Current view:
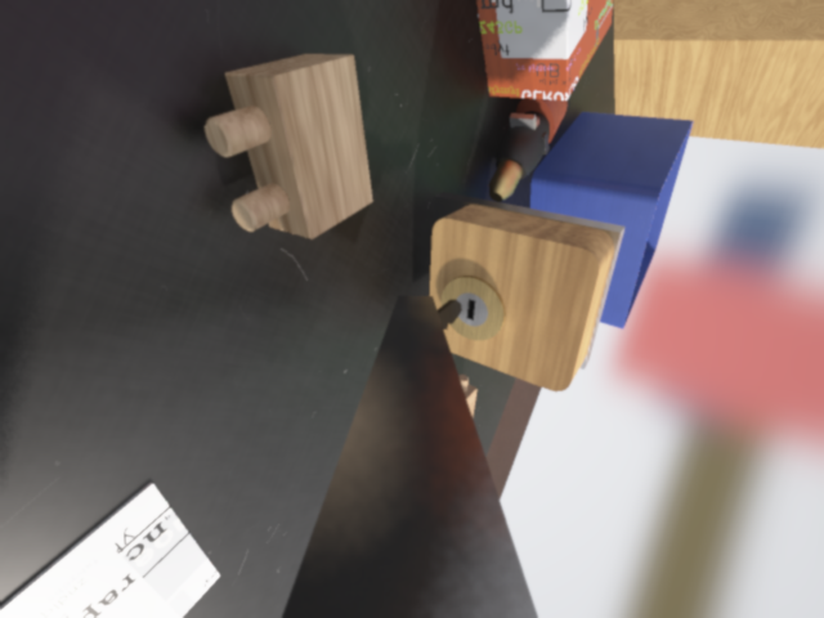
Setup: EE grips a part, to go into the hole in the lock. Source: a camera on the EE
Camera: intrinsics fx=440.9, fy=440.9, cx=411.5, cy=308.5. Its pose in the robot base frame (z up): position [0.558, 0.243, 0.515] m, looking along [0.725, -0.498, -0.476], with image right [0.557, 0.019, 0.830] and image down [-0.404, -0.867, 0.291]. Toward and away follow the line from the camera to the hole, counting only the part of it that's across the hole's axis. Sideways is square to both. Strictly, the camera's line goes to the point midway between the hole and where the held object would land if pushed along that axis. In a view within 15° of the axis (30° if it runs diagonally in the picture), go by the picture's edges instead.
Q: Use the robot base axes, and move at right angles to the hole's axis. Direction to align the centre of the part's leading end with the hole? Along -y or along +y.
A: -y

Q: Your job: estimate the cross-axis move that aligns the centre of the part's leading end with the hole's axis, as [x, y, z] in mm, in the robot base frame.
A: [0.0, -4.7, 1.6]

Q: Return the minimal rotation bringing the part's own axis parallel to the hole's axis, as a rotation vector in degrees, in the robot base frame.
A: [0, -1, 1]

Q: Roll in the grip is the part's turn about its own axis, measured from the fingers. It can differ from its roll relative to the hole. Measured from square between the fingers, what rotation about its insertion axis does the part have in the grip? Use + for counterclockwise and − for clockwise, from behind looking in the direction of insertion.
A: 13°

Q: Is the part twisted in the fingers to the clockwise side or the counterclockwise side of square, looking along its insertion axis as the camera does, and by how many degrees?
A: the counterclockwise side, 13 degrees

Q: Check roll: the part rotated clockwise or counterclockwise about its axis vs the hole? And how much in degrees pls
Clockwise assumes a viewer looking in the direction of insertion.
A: 13° counterclockwise

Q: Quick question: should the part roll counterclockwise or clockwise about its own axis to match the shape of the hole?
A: Clockwise
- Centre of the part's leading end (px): (458, 306)
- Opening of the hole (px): (471, 309)
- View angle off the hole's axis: 38°
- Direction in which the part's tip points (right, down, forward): [0.55, -0.40, 0.74]
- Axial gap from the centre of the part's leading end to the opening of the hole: 8.2 mm
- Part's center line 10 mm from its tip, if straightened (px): (445, 317)
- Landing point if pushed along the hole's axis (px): (468, 298)
